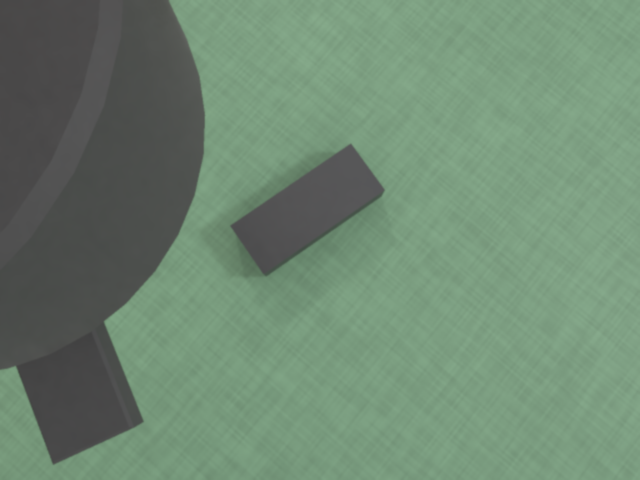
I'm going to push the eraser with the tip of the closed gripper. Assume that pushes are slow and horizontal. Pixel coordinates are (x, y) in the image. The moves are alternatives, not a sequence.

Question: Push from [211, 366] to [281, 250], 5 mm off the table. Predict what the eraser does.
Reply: It slides along with almost no turn.

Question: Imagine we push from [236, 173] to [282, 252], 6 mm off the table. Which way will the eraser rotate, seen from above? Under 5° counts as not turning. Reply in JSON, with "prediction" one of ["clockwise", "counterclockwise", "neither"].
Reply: {"prediction": "counterclockwise"}

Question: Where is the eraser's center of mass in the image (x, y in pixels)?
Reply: [308, 210]

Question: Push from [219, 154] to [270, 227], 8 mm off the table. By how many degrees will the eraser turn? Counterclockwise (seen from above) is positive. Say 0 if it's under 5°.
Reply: 24

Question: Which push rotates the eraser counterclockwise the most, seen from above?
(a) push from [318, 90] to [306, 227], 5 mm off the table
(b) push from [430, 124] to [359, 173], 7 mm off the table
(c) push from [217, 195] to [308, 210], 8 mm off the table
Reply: (c)

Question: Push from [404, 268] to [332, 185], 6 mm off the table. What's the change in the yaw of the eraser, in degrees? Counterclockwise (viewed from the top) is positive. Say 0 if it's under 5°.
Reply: 33

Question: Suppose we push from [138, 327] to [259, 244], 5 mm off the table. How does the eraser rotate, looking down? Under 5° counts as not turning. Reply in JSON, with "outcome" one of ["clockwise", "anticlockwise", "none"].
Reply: {"outcome": "none"}

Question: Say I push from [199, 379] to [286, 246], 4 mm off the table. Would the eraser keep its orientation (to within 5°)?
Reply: Yes

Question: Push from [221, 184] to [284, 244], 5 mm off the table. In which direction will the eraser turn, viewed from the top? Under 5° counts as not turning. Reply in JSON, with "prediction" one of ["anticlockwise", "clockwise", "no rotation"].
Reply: {"prediction": "anticlockwise"}

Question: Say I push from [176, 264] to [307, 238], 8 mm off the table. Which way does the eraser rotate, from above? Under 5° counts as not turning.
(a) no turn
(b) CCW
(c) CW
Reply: b

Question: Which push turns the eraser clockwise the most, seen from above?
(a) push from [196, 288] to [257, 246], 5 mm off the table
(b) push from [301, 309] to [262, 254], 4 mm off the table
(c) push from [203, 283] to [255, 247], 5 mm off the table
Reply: (b)
